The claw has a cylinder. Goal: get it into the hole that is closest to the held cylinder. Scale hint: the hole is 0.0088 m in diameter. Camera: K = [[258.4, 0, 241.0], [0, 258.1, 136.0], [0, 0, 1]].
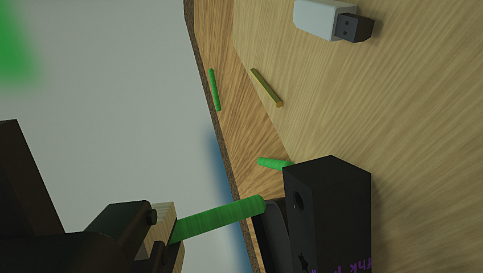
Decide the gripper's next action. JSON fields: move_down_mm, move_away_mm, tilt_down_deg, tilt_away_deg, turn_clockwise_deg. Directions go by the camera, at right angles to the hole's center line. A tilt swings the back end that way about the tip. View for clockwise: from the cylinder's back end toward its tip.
{"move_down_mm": 3.8, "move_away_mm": 2.6, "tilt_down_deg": -2, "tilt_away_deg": -2, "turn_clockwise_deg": 0}
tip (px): x=263, y=202
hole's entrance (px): x=297, y=201
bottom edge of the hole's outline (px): x=301, y=210
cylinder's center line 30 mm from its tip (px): x=196, y=224
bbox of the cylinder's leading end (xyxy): [260, 196, 265, 208]
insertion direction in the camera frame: [0.95, -0.21, 0.24]
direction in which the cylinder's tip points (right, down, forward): [0.94, -0.25, 0.23]
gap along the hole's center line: 16.9 mm
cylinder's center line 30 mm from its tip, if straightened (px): x=196, y=221
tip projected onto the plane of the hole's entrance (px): x=297, y=192
